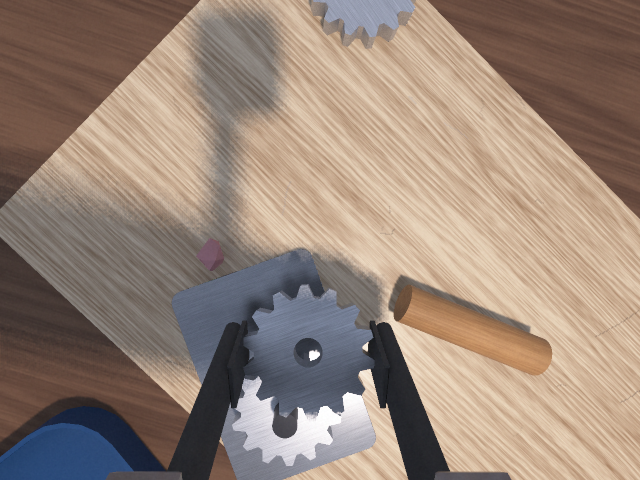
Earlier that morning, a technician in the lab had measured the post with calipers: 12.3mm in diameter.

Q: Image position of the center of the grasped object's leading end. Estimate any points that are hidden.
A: [308, 346]
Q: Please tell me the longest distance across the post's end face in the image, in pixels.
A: 25 px
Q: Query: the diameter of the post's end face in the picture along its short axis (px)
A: 25 px
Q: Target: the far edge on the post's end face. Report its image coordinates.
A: [284, 438]
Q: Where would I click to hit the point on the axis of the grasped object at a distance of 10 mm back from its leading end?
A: [308, 352]
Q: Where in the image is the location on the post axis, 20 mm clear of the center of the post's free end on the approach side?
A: [282, 452]
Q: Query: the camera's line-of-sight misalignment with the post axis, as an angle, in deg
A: 30°
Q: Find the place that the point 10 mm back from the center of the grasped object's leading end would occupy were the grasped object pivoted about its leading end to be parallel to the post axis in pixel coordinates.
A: [309, 354]
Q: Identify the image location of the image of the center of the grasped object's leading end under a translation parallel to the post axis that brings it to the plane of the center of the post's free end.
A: [308, 343]
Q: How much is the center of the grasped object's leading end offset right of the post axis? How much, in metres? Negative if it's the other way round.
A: 0.0100
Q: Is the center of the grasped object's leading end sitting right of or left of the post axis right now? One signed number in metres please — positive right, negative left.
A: 0.0100
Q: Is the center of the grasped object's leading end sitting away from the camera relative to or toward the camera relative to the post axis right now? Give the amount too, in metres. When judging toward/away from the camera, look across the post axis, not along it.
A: toward, 0.0407 m
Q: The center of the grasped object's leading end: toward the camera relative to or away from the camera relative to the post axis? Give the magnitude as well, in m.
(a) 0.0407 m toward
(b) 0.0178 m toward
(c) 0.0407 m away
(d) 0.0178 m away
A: a
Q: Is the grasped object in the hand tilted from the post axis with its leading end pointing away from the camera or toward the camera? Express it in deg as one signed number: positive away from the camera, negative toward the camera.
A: 6
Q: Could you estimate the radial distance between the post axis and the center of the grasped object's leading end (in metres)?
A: 0.0419 m
